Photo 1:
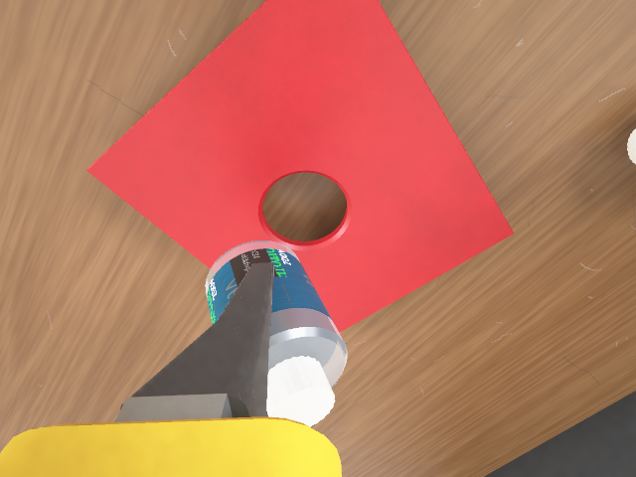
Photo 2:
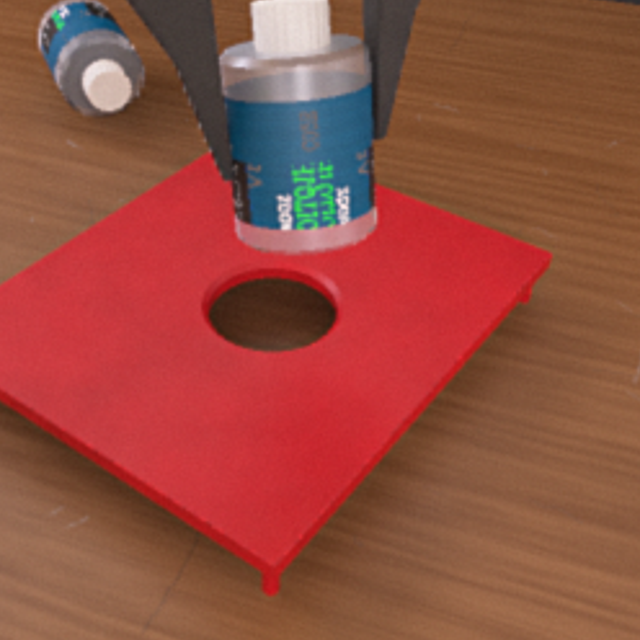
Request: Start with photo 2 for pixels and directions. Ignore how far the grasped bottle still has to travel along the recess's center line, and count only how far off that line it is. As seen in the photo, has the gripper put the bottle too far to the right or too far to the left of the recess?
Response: It has put it too far to the right.

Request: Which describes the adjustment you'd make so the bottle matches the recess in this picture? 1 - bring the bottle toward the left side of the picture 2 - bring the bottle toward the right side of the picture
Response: 1

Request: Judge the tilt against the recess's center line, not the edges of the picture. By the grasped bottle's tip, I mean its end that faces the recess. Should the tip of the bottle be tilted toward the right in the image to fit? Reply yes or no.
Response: no

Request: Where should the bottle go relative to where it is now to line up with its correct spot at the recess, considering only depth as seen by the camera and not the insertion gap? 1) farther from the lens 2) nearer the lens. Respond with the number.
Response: 1

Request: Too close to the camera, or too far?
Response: Too close.

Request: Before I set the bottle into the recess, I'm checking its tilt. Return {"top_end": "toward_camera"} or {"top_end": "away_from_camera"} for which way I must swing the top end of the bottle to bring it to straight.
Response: {"top_end": "toward_camera"}

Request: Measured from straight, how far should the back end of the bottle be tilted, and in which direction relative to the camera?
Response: 16°, toward the camera
